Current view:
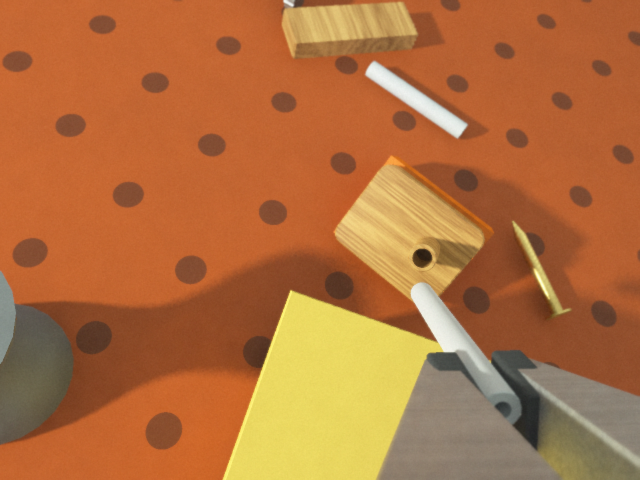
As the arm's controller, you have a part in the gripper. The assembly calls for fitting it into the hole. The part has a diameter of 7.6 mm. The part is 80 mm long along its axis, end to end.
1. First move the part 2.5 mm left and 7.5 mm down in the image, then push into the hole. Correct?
No. That move goes the wrong way. Swing the part's rear end 16° left and 3° up in the image, pivoting on its tip. Shift the part 2.5 mm left and 7.5 mm up in the image. Then push it straight in.
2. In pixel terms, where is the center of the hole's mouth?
x=422, y=258
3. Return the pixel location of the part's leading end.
x=421, y=293
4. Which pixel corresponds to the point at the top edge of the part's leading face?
x=422, y=282
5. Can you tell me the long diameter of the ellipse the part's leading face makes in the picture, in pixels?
22
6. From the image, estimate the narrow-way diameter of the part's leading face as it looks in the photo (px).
21
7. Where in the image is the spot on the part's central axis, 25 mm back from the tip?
x=437, y=316
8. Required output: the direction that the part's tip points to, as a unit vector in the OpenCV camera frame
[0.00, -0.18, 0.98]
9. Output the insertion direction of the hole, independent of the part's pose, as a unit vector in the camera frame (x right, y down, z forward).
[0.28, -0.13, 0.95]
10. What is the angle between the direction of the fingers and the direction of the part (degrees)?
0
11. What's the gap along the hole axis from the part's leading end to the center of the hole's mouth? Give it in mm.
Can't tell exactly from nearly end-on: probably 21 to 42 mm. A look from the side would settle it.
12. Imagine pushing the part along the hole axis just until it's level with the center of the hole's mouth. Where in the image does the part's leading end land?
x=428, y=276
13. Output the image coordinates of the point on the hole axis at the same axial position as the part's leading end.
x=415, y=271
